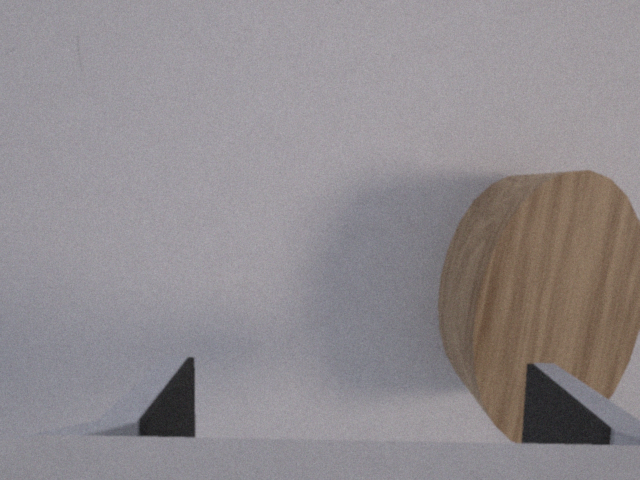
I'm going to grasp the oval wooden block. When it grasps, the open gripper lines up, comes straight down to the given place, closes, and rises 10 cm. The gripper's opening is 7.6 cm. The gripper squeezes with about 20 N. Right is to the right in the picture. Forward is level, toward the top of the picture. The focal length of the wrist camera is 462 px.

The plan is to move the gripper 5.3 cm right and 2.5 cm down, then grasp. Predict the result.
It's held firmly, and lifts cleanly.
